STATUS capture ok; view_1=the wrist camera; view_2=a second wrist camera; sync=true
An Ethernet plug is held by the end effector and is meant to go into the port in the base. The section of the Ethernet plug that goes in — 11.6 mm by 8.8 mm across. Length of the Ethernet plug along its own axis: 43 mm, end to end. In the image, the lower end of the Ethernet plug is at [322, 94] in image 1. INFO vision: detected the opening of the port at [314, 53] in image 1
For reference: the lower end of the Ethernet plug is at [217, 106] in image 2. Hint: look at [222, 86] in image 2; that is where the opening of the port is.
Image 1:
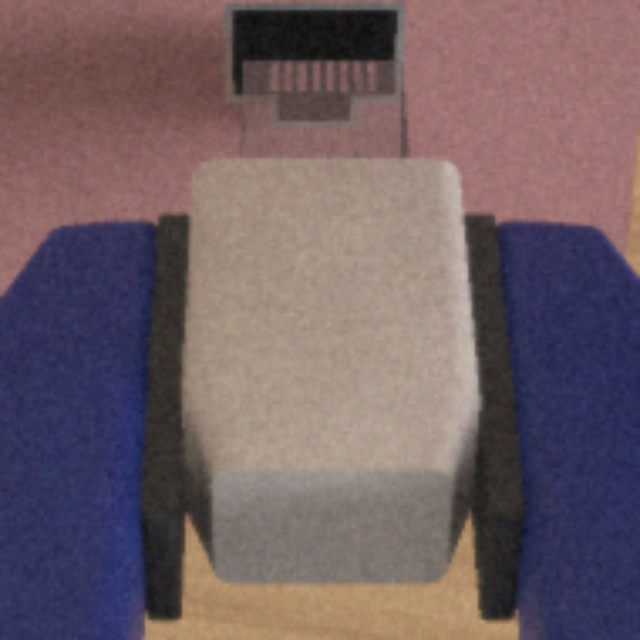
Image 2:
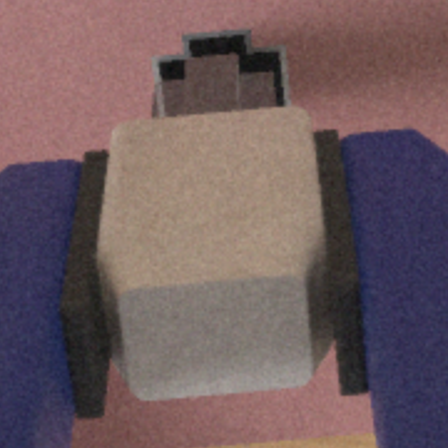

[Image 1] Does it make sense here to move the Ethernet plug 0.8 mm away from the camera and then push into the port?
Not yet. That move goes the wrong way. Swing the Ethernet plug's rear end 7 degrees toward the camera, pivoting on its tip. Shift the Ethernet plug 0.8 mm toward the camera. Then push it straight in.
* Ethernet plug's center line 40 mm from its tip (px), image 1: [330, 491]
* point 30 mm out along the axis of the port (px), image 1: [321, 278]
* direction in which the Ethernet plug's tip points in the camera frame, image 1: [0.00, -0.67, 0.75]
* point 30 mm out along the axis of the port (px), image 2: [225, 263]
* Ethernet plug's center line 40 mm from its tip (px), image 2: [216, 318]
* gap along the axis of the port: 4.9 mm
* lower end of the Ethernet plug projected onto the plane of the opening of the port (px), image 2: [216, 80]
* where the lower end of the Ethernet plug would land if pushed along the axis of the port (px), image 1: [321, 62]
